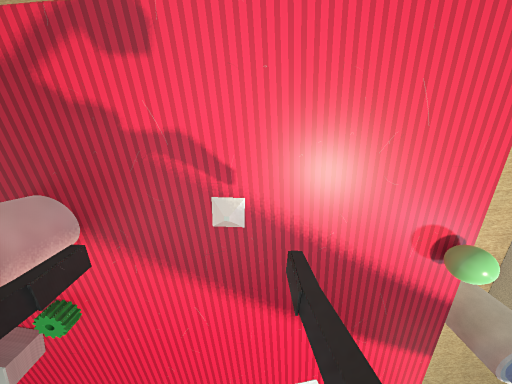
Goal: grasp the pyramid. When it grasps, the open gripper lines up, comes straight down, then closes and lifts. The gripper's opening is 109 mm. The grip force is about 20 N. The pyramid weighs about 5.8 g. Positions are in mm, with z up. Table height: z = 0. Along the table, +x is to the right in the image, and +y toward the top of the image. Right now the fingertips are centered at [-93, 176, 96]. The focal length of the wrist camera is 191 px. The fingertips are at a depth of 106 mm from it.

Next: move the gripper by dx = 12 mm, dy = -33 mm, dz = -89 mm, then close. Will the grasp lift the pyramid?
No

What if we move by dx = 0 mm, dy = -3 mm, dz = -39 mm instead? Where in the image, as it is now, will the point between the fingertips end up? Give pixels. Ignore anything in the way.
[206, 226]

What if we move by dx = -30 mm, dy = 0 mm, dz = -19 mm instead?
[151, 239]
